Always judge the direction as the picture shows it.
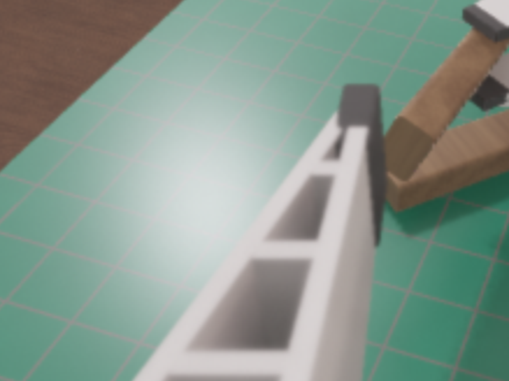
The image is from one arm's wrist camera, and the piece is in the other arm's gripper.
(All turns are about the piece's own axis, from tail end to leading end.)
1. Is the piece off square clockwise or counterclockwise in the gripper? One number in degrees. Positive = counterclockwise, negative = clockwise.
-21
